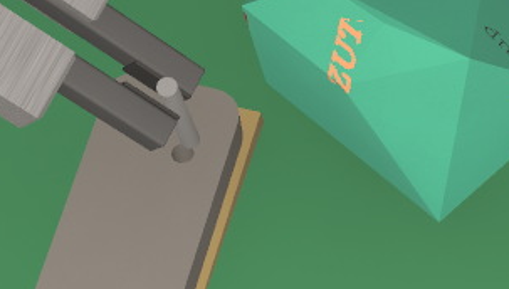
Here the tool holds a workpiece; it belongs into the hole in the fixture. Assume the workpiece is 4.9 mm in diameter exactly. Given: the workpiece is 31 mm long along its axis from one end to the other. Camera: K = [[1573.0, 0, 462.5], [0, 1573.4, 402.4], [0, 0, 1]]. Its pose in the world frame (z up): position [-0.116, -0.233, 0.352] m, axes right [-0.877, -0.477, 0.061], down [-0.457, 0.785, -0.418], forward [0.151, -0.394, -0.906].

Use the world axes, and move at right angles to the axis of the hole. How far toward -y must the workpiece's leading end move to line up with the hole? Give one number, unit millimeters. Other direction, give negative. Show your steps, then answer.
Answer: Move to the right ≈ -2.7 mm, along [-0.71, -0.70, 0.04]
Move further from the camera ≈ -1.7 mm, along [0.70, -0.71, 0.07]
y: -2.7 × -0.7 + -1.7 × -0.71 = 3.1 mm
So: -3.1

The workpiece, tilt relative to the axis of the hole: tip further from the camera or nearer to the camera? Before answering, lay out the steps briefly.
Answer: Tip at (190, 139)
30 mm back along its center line: (167, 89)
If it were straight, that would be at (174, 75)
The difference has a component of 11.4 px nearer to the camera
At about 3.76 px/mm, that's 11.4 / 3.76 = 3.0 mm
Its tail end leans asin(3.0 / 30) = 6° that way, so its tip points further from the camera
So: Further

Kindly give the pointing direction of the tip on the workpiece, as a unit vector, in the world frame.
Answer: [0.04, -0.21, -0.98]

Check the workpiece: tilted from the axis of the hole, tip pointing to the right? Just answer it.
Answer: Yes

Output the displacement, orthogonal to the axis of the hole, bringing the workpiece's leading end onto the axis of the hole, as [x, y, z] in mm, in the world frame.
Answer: [0.7, 3.1, -0.2]

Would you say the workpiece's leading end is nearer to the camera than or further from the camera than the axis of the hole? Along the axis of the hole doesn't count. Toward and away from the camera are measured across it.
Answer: Further

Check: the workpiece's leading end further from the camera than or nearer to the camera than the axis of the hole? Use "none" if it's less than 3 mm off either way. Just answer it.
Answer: none

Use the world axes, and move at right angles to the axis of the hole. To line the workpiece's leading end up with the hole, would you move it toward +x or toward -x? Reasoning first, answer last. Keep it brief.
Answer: Move to the right ≈ -2.7 mm, along [-0.71, -0.70, 0.04]
Move further from the camera ≈ -1.7 mm, along [0.70, -0.71, 0.07]
x: -2.7 × -0.71 + -1.7 × 0.7 = 0.7 mm
So: +x
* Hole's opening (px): (182, 153)
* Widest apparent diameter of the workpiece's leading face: 20 px
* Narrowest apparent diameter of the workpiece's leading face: 18 px
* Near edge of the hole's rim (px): (185, 163)
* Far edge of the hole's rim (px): (180, 143)
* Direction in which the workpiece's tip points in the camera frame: [0.00, 0.23, 0.97]
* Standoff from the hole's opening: 2.8 mm
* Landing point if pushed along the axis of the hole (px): (191, 145)
